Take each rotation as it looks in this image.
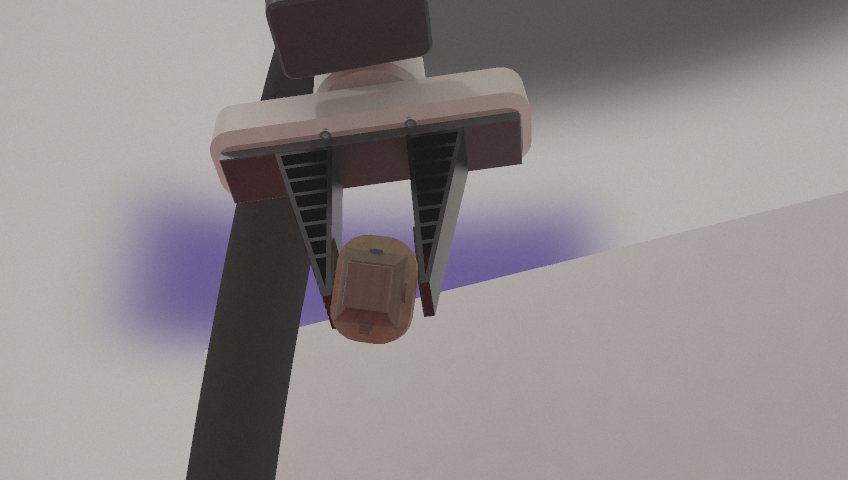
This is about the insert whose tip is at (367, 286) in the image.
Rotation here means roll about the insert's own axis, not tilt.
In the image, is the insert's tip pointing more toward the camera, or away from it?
toward
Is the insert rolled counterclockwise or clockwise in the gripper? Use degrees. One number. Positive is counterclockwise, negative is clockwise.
-15
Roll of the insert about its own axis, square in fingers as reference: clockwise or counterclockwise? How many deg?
15° clockwise
